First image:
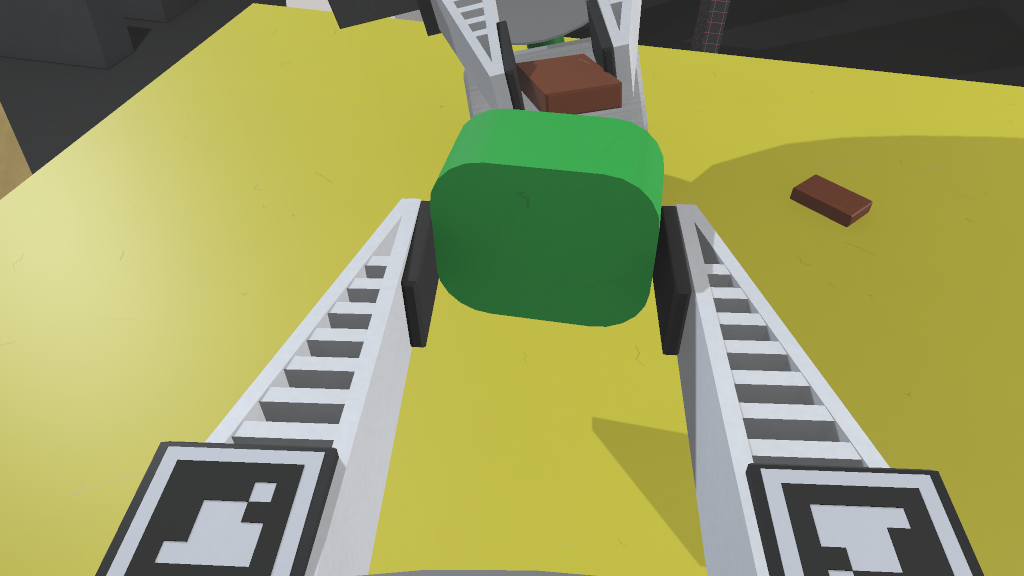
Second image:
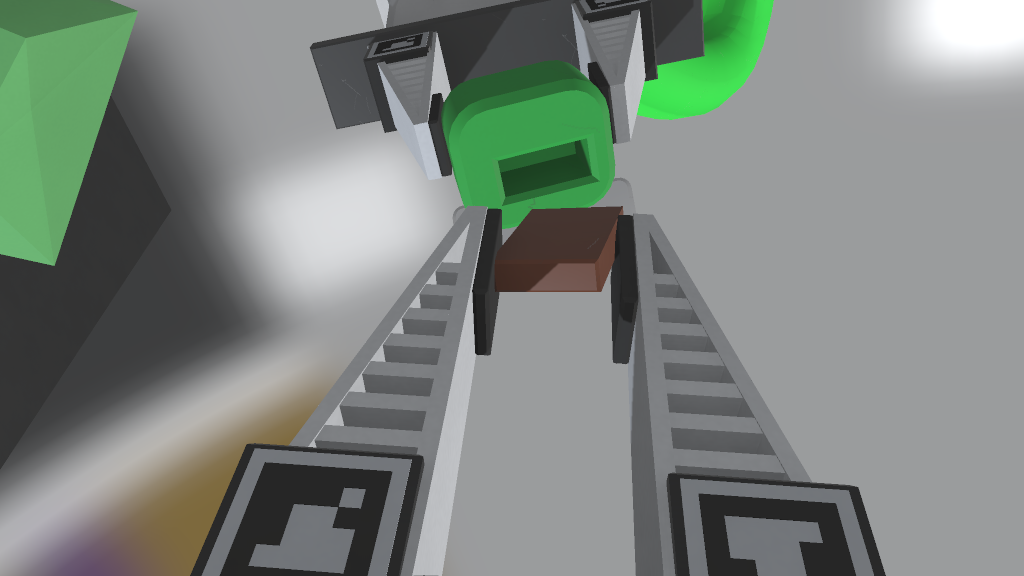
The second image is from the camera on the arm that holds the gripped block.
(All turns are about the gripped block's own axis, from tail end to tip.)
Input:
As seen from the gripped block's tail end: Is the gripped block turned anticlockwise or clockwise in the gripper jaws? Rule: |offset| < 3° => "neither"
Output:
Anticlockwise
